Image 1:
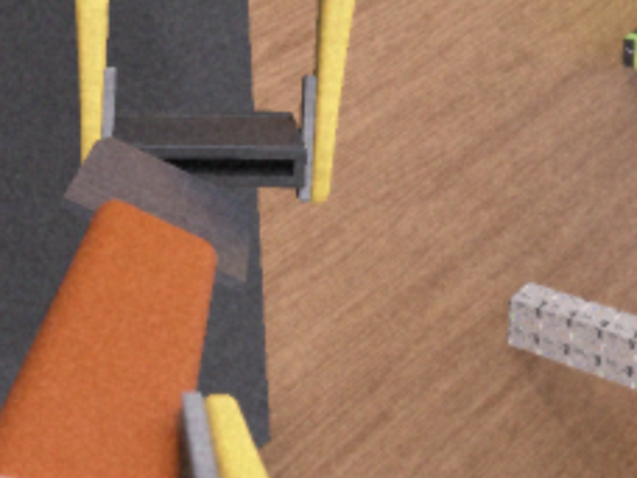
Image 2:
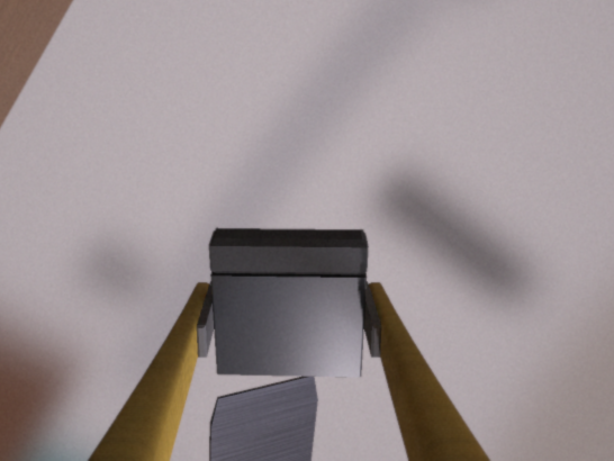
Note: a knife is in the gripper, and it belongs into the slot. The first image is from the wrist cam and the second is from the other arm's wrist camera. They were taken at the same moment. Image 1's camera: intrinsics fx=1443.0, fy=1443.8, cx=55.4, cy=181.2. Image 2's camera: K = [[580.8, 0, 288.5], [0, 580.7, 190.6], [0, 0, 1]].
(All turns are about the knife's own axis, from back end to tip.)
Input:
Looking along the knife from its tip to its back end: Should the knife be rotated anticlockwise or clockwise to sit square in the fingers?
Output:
Clockwise
